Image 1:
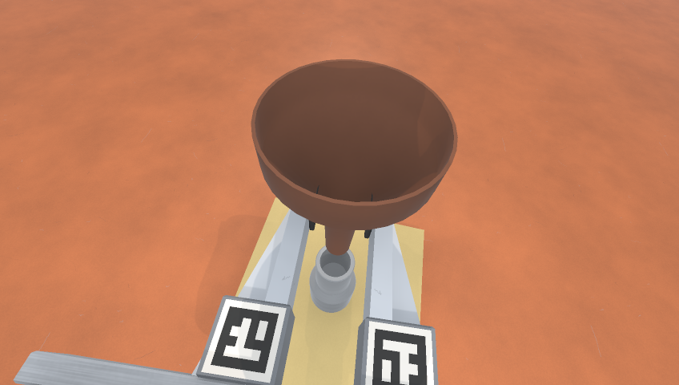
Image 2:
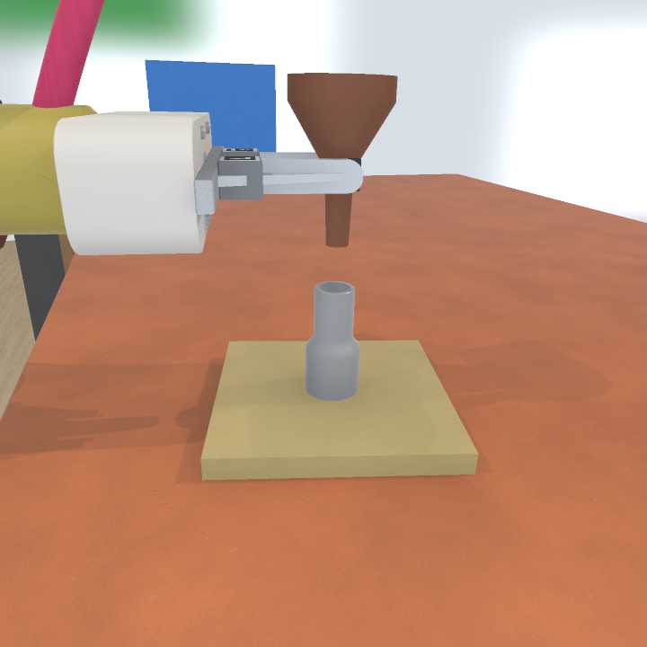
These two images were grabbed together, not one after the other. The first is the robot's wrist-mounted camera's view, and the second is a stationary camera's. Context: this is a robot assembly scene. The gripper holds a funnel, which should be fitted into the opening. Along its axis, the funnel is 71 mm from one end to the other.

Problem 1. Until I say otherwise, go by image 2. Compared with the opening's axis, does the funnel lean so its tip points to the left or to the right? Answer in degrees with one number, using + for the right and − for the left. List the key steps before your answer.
Tip at [337, 244]
50 mm back along its center line: [340, 130]
If it were straight, that would be at [340, 130]
The difference has a component of 0.0 px to the left
At about 2.35 px/mm, that's 0.0 / 2.35 = 0.0 mm
Its rear end leans asin(0.0 / 50) = 0° that way
Answer: 0
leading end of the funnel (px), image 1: [337, 243]
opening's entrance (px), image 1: [335, 261]
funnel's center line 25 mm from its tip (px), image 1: [341, 216]
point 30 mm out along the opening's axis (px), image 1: [339, 235]
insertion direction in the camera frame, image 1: [-0.06, 0.57, 0.82]
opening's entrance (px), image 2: [334, 287]
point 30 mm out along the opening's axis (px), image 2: [336, 224]
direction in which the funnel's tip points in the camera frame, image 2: [-0.02, 0.92, 0.38]
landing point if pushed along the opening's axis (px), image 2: [335, 287]
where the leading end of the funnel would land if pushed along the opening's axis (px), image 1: [335, 260]

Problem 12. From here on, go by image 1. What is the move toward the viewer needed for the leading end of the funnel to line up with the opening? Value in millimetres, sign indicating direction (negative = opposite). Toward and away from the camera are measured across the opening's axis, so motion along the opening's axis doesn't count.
0.6
